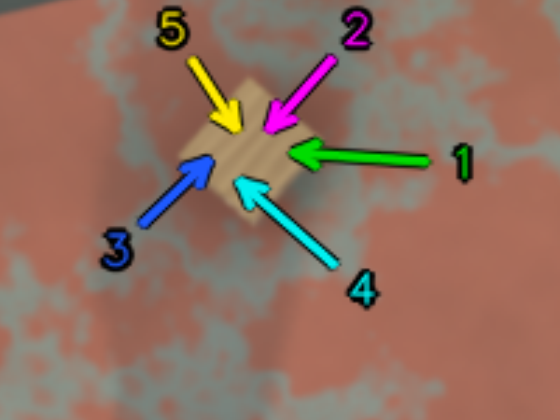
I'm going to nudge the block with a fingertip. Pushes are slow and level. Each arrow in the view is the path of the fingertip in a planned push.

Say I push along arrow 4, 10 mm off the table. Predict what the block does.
It slides, and turns clockwise by about 35° (seen from above).
